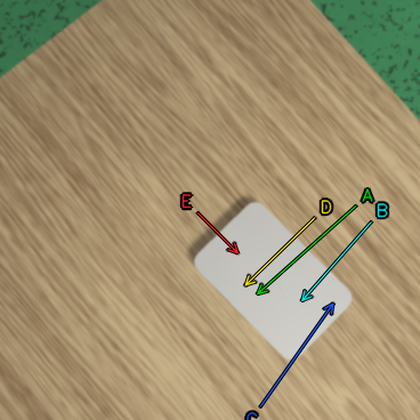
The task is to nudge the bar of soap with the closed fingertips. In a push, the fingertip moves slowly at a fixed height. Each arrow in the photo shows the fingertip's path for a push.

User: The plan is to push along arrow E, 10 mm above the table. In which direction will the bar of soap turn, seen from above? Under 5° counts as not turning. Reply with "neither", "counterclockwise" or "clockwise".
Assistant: neither
